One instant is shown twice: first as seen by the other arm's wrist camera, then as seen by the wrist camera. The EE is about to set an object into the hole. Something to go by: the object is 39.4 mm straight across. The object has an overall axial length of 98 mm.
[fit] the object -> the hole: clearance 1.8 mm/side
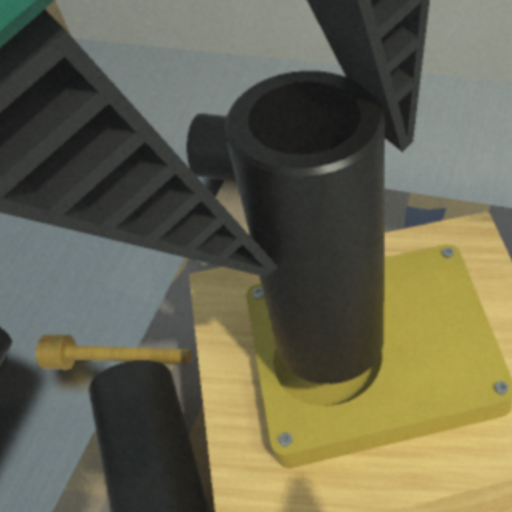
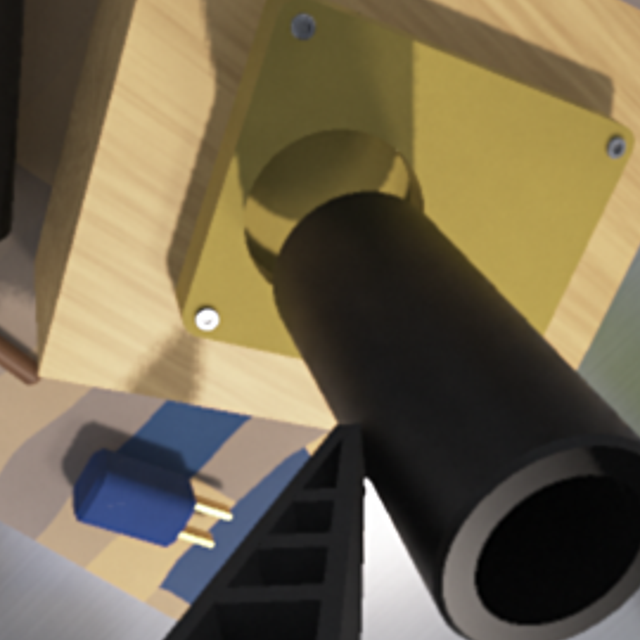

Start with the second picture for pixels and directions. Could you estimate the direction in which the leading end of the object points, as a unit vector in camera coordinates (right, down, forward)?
[-0.37, -0.52, 0.77]

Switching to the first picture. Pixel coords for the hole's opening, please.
(327, 357)

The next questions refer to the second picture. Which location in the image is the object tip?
(361, 278)

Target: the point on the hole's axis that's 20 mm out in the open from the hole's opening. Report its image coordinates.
(359, 255)

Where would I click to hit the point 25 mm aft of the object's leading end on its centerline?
(398, 329)

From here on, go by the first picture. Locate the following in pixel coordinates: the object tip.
(330, 337)

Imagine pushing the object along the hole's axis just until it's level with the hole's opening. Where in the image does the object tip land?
(335, 365)

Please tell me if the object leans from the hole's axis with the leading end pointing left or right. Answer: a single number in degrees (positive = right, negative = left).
-2

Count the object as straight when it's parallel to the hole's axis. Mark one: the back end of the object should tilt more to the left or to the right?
left

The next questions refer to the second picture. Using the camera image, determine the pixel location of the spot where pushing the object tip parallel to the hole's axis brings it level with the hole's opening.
(337, 242)

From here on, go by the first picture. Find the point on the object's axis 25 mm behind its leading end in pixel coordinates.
(325, 295)

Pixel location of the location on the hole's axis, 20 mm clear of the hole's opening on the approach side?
(322, 329)

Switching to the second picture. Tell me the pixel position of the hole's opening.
(336, 221)

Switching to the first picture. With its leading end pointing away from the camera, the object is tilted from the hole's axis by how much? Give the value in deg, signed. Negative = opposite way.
0

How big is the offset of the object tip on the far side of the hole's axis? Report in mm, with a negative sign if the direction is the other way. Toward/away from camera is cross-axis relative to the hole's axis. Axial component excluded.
-4.5
